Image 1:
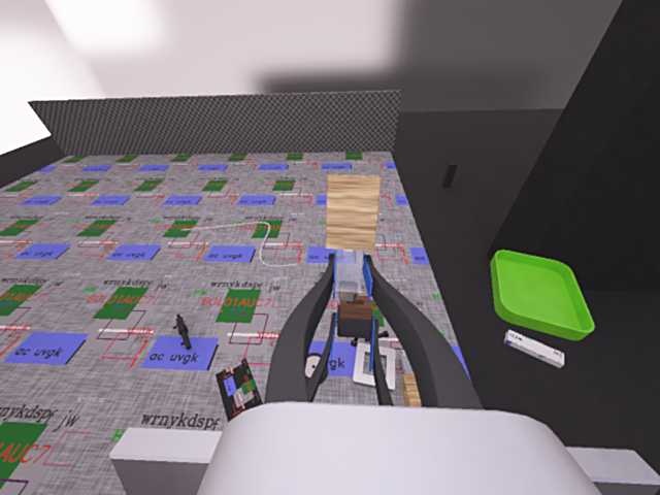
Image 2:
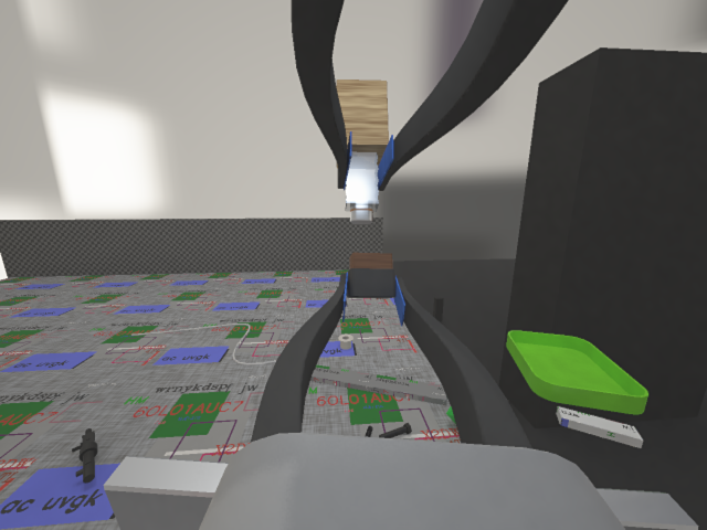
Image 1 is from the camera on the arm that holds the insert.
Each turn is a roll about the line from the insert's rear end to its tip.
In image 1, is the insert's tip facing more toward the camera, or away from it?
Away
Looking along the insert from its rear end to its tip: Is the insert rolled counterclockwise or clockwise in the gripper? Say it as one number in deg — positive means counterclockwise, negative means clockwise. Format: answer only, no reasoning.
-4
